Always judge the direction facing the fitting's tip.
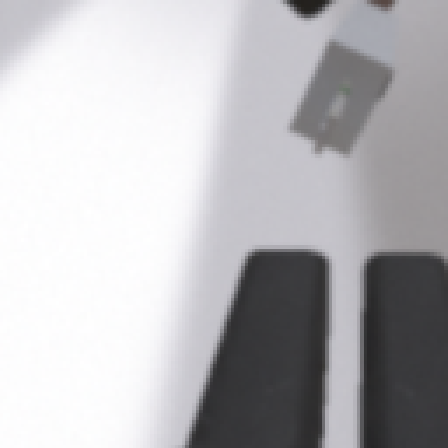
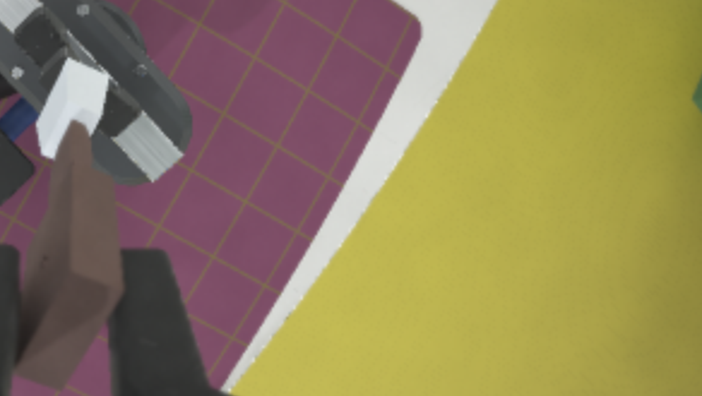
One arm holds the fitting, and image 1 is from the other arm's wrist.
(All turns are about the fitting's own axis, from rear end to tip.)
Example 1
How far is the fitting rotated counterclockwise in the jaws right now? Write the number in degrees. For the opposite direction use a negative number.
23.2

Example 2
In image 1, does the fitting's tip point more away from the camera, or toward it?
toward
